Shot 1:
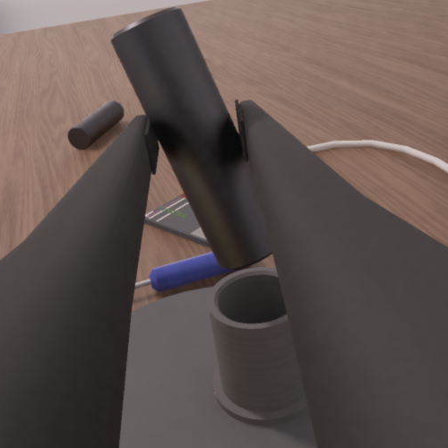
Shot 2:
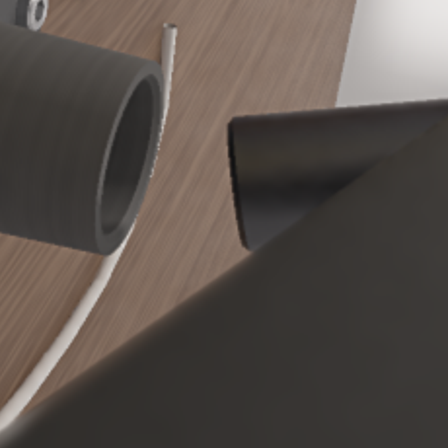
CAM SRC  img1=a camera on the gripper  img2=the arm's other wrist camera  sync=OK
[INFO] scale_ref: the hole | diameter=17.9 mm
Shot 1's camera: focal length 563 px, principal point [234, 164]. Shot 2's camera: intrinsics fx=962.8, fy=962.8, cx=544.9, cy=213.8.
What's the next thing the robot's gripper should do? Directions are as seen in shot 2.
Swing the held part's tail end 20 degrees toward the bottom of the picture and 4 degrees toward the viewer, pivoting on its tip. Then guide it straight in.
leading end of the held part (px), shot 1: [252, 252]
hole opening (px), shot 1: [256, 295]
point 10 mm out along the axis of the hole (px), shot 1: [251, 257]
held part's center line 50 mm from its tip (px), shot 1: [150, 34]
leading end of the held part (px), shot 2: [235, 185]
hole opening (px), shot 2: [132, 158]
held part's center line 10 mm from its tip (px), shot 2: [325, 176]
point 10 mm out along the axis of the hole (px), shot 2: [223, 180]
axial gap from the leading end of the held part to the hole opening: 11.3 mm
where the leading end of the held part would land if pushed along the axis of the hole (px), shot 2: [132, 161]
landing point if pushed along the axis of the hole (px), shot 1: [258, 295]
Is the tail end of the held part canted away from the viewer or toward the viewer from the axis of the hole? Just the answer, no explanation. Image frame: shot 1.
away
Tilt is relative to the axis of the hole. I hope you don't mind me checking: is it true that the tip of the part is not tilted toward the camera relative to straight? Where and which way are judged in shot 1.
No
